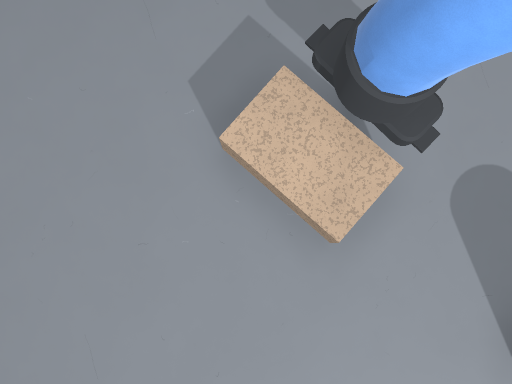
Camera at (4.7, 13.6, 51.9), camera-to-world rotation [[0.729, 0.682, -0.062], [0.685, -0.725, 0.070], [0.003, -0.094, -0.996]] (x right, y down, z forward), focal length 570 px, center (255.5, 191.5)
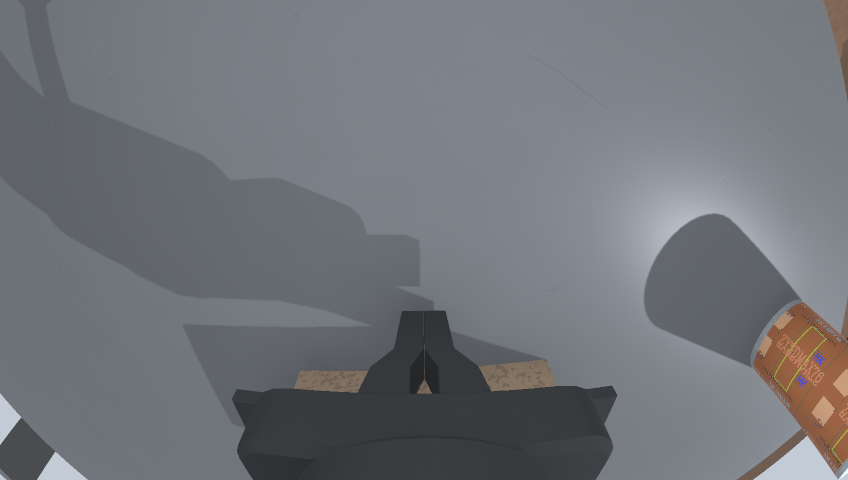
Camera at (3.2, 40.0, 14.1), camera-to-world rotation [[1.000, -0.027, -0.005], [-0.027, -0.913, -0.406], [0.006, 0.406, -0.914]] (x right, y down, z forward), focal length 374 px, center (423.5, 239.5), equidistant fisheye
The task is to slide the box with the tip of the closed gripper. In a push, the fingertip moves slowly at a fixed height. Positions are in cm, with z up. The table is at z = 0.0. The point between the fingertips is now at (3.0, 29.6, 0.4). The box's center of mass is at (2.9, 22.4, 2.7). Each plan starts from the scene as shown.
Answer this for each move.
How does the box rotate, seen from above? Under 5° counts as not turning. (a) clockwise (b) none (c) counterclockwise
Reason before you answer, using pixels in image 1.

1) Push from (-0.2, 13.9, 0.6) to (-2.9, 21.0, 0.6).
Center of mass: (308, 157)
Path: (216, 205) to (248, 128)
Looking along the push, its line passes 5.9 cm left of the center of mass.
Pushing on the left turns it clockwise.
Answer: a

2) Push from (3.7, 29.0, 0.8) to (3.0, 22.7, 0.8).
Center of mass: (308, 157)
Path: (360, 114) to (308, 158)
The line of the push goes through the center of mass.
That leaves almost no lever to turn it.
Answer: b
